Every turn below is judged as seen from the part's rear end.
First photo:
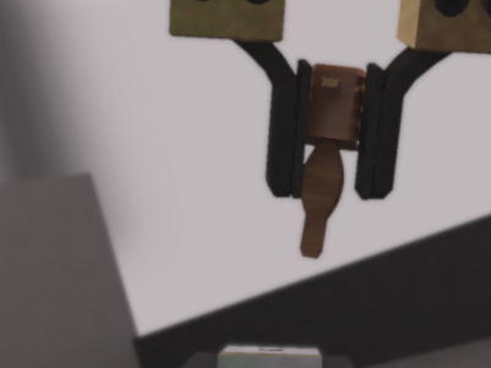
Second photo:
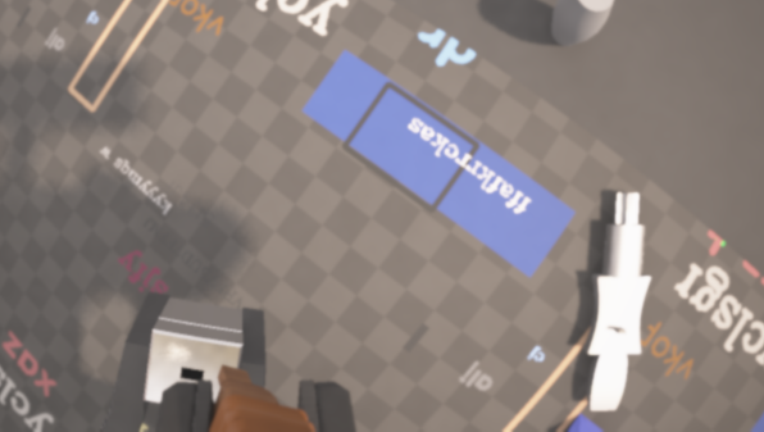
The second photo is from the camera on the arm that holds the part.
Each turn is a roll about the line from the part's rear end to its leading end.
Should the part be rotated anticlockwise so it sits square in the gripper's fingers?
Yes
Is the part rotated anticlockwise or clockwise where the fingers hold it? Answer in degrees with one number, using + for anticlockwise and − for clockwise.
-19.9
